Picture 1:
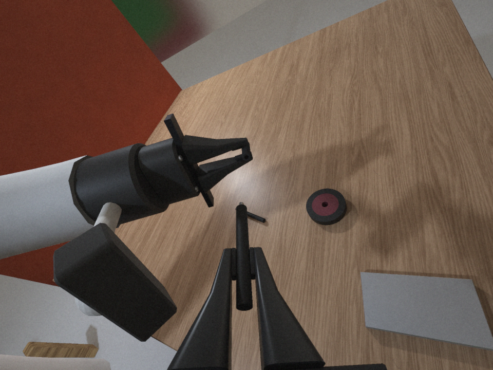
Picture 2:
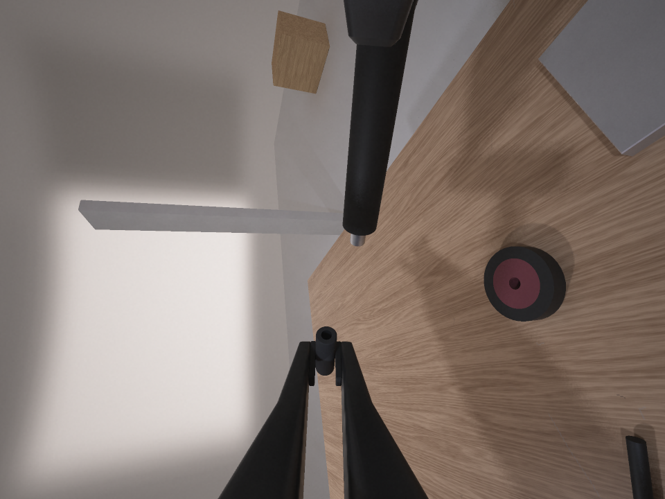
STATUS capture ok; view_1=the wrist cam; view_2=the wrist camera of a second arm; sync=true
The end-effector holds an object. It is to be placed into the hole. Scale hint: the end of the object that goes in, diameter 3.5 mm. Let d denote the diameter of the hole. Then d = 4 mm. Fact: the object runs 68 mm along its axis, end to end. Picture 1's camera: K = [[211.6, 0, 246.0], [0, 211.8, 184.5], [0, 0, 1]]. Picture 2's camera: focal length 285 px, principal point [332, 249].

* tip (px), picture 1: [241, 203]
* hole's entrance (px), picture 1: [246, 157]
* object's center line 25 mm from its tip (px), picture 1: [242, 231]
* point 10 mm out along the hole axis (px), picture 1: [247, 163]
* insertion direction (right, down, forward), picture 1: [-0.04, -0.61, 0.79]
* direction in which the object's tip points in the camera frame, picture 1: [-0.04, -0.61, 0.79]
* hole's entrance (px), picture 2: [326, 334]
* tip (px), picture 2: [357, 241]
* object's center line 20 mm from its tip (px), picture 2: [367, 159]
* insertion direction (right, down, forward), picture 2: [-0.04, 0.76, 0.65]
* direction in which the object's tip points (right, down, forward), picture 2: [-0.04, 0.76, 0.65]
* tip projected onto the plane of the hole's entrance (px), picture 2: [343, 354]
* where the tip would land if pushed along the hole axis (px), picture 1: [240, 164]
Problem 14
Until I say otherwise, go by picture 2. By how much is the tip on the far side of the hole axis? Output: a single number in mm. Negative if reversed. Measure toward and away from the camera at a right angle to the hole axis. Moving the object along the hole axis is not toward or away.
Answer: -7.1
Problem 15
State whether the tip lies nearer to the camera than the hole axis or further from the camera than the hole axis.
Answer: nearer
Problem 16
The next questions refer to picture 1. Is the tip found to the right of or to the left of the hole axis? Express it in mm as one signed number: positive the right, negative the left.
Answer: -6.1
